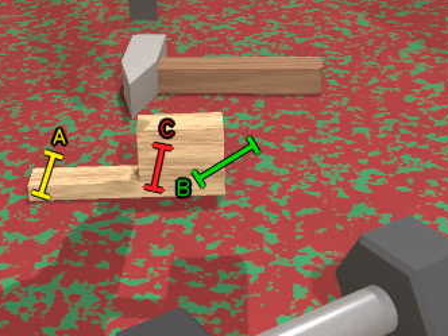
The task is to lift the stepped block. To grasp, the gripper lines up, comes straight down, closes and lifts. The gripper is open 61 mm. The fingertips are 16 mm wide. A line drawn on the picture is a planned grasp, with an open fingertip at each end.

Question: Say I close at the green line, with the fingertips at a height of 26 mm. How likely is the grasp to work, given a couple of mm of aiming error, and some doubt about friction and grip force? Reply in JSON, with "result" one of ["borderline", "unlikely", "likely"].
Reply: {"result": "unlikely"}
